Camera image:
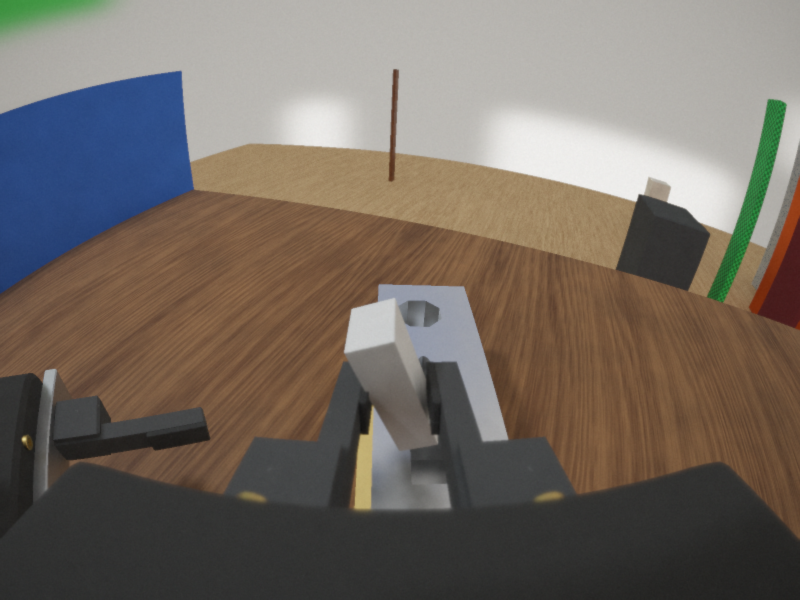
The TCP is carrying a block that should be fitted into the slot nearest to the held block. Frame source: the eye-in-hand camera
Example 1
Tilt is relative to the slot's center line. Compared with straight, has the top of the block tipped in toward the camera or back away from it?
It has tipped 4.1 degrees in toward the camera.
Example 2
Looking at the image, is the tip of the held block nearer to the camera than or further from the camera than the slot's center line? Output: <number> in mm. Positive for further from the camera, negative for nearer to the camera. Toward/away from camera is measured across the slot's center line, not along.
2
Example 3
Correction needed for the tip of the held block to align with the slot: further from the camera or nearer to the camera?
Nearer
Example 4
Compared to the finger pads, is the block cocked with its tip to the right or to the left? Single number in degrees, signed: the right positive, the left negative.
17.1
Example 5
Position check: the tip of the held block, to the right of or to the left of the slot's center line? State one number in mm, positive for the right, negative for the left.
-6
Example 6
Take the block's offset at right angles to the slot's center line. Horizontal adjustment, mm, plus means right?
6 mm
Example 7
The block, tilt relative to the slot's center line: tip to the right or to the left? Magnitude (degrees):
Right, 19.2°
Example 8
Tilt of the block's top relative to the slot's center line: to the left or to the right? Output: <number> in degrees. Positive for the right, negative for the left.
-19.2
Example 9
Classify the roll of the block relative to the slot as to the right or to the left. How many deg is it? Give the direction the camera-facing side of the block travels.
Left, 1.2°
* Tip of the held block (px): x=417, y=425
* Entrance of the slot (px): x=433, y=457
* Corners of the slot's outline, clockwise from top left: x=409, y=433, x=452, y=432, x=459, y=483, x=411, y=484
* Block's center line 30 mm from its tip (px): x=384, y=352
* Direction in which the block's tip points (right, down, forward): [0.29, 0.79, 0.54]
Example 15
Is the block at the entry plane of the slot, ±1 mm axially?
No
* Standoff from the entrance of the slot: 13 mm
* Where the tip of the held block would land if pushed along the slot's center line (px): x=414, y=449
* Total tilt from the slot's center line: 19.6°
